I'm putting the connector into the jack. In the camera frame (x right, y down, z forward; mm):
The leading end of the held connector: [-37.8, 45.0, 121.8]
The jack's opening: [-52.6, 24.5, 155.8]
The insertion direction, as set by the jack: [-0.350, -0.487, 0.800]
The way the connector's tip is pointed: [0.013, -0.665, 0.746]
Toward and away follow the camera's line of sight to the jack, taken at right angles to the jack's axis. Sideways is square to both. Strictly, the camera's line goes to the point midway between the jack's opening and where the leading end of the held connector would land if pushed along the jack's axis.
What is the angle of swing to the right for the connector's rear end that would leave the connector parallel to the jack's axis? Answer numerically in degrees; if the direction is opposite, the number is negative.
20.1
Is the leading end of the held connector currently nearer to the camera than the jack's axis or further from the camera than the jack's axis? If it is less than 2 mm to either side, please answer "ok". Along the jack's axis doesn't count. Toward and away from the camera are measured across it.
ok
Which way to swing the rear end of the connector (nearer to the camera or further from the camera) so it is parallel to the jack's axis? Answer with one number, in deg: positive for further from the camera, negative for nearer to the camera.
-12.6
